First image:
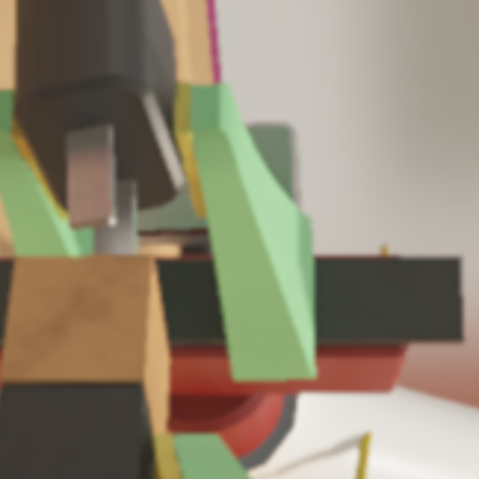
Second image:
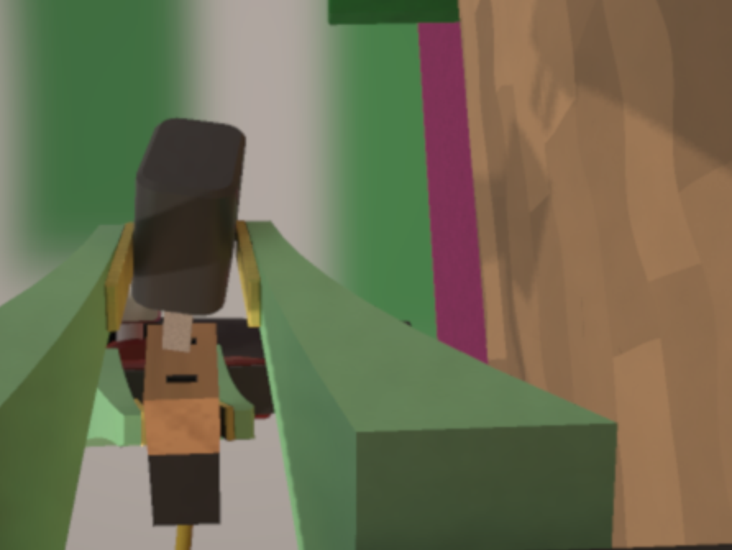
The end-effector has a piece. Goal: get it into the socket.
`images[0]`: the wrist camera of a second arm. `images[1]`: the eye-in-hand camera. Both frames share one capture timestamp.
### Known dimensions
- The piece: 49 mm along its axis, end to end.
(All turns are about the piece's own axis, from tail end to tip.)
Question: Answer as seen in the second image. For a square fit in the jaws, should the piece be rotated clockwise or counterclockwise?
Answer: counterclockwise

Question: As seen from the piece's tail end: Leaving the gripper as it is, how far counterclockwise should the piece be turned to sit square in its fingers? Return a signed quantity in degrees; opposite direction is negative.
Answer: 9

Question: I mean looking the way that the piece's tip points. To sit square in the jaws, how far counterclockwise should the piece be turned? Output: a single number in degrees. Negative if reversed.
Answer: 9

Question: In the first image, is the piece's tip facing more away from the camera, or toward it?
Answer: toward
